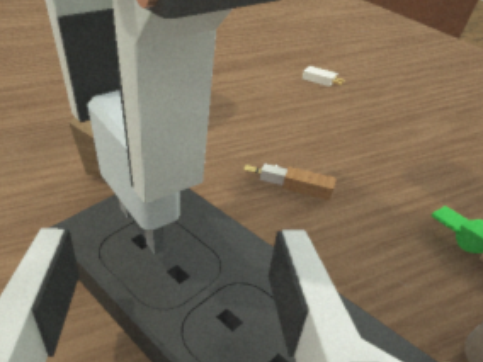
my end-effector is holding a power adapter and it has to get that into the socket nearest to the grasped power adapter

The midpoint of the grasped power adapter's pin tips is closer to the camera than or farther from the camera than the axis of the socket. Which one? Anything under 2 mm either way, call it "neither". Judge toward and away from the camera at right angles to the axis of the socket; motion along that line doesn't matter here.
Farther
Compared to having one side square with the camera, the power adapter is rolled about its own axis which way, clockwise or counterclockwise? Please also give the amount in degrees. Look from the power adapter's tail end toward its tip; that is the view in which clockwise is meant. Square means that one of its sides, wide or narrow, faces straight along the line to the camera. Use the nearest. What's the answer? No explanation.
23 deg counterclockwise
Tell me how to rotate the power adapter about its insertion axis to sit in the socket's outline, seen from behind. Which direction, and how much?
Counterclockwise, 11 degrees
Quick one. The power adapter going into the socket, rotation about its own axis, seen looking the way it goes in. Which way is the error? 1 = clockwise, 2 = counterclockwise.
1
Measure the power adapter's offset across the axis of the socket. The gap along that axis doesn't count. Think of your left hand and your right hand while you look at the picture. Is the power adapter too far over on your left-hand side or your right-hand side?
It's too far over on the left-hand side.
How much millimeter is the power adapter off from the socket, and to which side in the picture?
5.7 mm to the left
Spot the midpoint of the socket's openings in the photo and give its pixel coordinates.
(159, 257)
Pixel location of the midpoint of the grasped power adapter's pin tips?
(141, 229)
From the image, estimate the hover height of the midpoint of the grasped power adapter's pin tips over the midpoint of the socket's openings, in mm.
7.8
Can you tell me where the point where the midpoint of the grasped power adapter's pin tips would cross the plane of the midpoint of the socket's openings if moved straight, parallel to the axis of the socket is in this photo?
(143, 243)
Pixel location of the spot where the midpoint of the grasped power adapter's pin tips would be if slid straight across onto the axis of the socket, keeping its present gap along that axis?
(158, 242)
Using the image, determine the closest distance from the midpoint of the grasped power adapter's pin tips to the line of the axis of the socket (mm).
9.6
